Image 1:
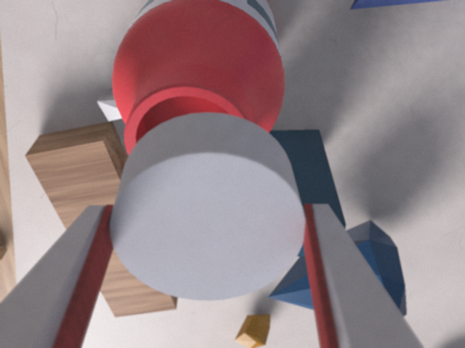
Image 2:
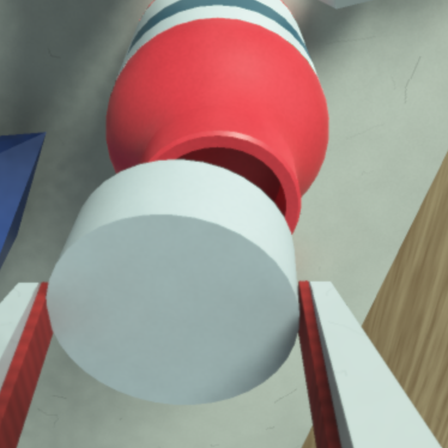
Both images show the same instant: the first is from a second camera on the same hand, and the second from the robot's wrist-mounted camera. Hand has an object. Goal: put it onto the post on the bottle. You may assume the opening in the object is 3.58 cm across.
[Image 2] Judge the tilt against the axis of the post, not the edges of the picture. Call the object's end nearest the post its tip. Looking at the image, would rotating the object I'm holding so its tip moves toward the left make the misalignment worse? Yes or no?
No

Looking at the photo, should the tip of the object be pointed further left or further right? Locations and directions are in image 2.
It should be pointed further left.

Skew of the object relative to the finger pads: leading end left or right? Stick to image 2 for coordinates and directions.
right

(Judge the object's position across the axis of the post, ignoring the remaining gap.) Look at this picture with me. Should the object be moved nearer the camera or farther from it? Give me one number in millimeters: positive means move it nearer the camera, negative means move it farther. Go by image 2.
-1 mm

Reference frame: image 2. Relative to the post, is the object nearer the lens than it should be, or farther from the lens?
Nearer
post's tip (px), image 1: [189, 144]
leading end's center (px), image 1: [208, 188]
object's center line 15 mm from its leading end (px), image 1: [208, 230]
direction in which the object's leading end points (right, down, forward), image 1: [-0.04, -0.56, 0.83]
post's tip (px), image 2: [217, 209]
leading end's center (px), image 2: [182, 258]
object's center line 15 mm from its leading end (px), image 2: [172, 314]
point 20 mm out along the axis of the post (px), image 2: [217, 268]
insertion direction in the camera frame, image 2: [0.01, -0.57, 0.82]
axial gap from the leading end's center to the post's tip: 18 mm
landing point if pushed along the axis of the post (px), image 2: [186, 205]
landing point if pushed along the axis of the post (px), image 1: [212, 147]
